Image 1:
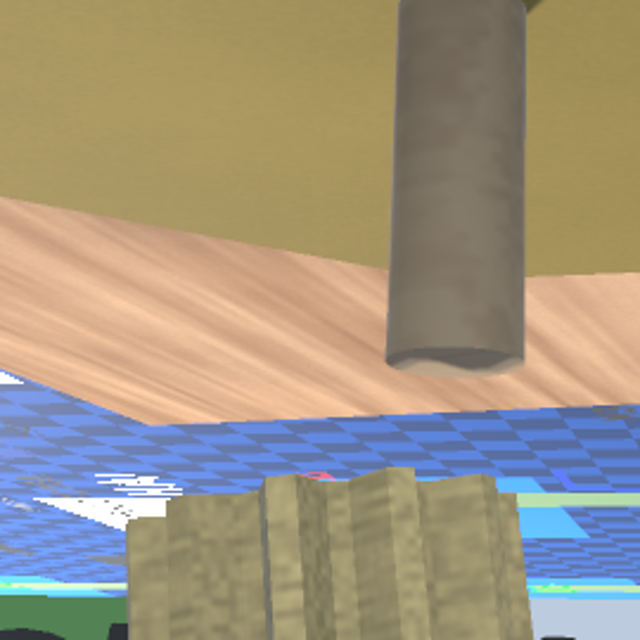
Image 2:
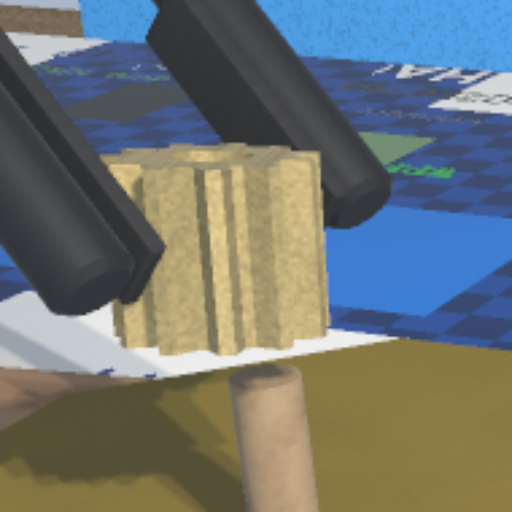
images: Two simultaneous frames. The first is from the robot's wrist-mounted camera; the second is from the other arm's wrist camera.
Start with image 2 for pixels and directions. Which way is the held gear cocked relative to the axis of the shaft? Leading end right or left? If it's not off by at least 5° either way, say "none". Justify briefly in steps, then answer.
Leading end at [224, 332]
20 mm back along its center line: [211, 179]
If it were straight, that would be at [202, 183]
The difference has a component of 9.5 px right
At about 8.28 px/mm, that's 9.5 / 8.28 = 1.1 mm
Its back end leans asin(1.1 / 20) = 3° that way, so its leading end points left
=> none
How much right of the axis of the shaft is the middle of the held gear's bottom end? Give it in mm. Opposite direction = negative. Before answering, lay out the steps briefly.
Leading end at [224, 332], shaft at [264, 376]
Gap along the axis ≈ 10.0 mm
Pushed straight on, it lands at [234, 403]
Its miss has a component of 33.2 px left
Scale that way ≈ 7.72 px/mm
Offset = 33.2 / 7.72 = 4.3 mm
=> -4.3
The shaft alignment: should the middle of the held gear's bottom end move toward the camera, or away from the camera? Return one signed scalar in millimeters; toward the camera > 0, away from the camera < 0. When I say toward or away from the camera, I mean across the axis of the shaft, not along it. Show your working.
Image 2: leading end at [224, 332], shaft at [264, 376]
Image 1: leading end at [322, 513], shaft at [455, 362]
Let g be the gap along the axis, d the offset away from image 2's camera, and s the offset to the right in image 2
s ≈ -4.3 mm
In image 2 it looks 6.2 mm out along the axis: 0.93 g + 0.36 d = 6.2
In image 1 it looks -9.0 mm across the axis (right is positive): 0.67 d + 0.74 s = -9.0
Solving: g = 10.0 mm, d = -8.7 mm
=> -8.7
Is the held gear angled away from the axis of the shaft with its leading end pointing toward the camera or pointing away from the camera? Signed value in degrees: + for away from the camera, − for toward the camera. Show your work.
If it were straight, the held gear would be seen about 71° from end-on
It's seen about 78° from end-on
Its back end leans 78 - 71 = 7° away from the camera, so its leading end points toward the camera
=> -7
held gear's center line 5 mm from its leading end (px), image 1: [327, 588]
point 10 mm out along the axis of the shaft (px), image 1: [452, 510]
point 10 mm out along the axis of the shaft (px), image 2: [255, 307]
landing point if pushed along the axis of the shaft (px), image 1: [329, 371]
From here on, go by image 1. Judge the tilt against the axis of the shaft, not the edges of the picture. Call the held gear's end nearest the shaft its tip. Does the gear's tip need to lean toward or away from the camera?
It needs to lean toward the camera.
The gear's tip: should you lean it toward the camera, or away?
toward
